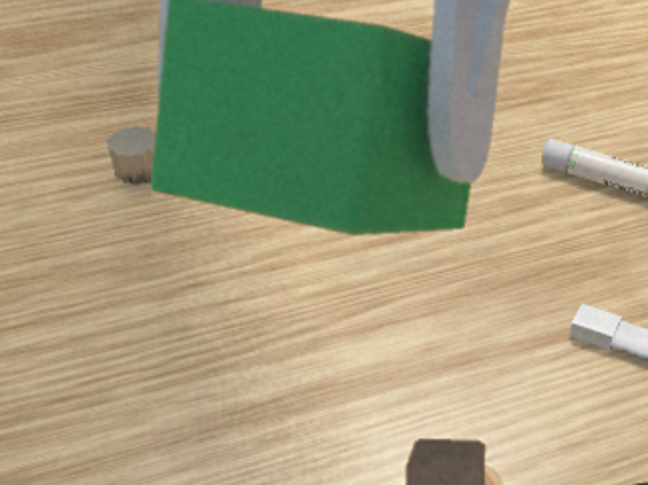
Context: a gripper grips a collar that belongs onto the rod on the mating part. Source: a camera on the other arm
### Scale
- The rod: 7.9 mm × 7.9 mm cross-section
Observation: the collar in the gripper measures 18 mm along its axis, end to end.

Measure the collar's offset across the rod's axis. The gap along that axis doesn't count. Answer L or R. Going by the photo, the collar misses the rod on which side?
L
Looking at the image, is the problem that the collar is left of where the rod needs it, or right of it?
It's left of it.
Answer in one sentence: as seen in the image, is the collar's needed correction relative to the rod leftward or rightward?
Its needed correction is rightward.
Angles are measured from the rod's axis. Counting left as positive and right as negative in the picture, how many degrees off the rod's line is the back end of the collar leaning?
-8°
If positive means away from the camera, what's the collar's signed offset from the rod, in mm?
+3 mm
